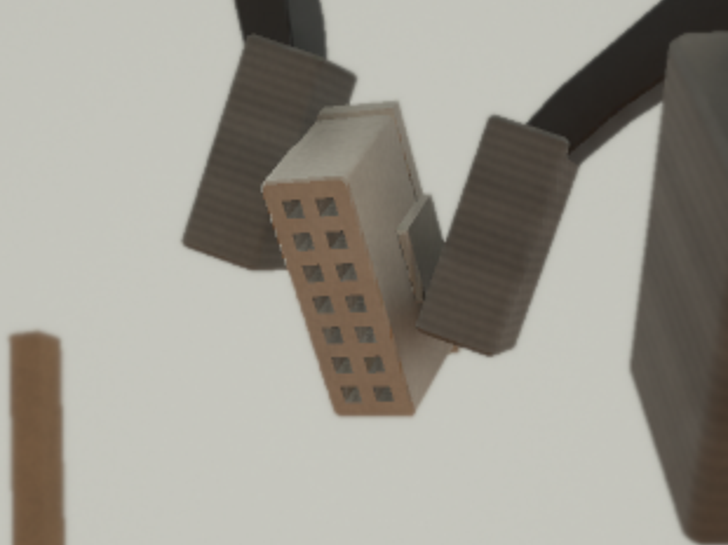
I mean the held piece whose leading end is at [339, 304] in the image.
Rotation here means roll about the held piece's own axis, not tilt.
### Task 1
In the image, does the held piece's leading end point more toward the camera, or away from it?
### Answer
Toward
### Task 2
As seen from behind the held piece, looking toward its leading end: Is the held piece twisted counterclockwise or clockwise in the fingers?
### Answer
Clockwise
